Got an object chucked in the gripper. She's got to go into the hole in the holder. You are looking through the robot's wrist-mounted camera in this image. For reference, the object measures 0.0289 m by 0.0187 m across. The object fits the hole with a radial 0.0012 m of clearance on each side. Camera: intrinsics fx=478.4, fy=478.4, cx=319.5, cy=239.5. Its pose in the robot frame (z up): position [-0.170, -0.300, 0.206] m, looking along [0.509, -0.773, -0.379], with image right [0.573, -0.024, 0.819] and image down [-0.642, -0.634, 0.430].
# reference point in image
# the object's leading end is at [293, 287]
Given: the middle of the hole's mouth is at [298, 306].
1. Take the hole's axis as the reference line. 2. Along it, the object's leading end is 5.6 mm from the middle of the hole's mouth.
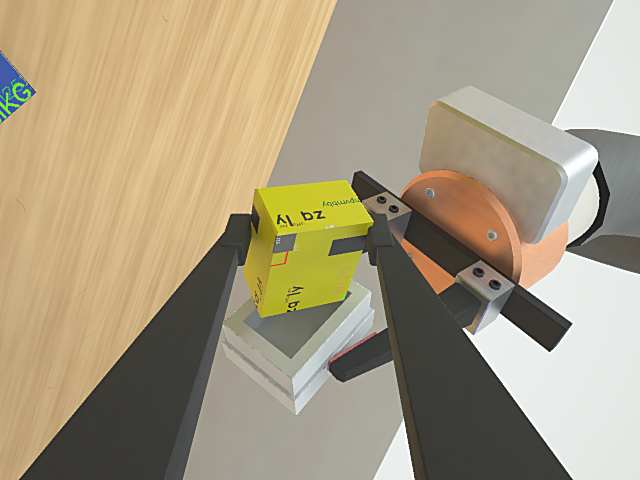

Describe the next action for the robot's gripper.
Swing the object's tail end 13° left and 4° toward the camera, pivoting on its leading end. Turn it 28° counterclockwise, as seen from its tail end. Shift the object 1.1 mm right and 4.2 mm toward the camera. Then push it straight in.

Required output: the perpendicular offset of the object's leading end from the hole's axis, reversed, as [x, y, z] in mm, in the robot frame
[-2.5, 0.0, 3.6]

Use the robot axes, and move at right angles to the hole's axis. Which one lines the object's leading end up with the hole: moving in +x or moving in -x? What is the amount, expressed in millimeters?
-x, 2.5 mm

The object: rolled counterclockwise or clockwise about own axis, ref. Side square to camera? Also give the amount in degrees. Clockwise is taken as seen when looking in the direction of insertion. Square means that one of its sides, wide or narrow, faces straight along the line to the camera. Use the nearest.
Counterclockwise, 32°

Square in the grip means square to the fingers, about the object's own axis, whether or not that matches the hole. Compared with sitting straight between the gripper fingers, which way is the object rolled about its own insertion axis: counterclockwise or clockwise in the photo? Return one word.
counterclockwise

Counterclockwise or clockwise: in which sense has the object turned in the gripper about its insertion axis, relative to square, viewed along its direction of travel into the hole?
Counterclockwise

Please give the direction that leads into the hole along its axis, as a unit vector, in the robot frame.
[-0.02, -1.00, -0.01]

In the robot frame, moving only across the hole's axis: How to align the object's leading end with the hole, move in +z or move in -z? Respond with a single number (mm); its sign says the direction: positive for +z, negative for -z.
3.6

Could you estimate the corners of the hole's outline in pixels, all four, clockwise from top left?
[242, 321], [304, 261], [352, 293], [290, 359]

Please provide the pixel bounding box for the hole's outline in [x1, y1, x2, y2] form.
[242, 261, 352, 359]

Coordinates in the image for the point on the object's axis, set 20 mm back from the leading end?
[304, 245]

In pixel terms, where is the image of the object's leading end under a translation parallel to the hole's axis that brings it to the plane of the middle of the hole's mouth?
[294, 296]

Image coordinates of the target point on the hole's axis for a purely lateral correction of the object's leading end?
[297, 297]

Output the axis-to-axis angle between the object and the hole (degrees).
13°
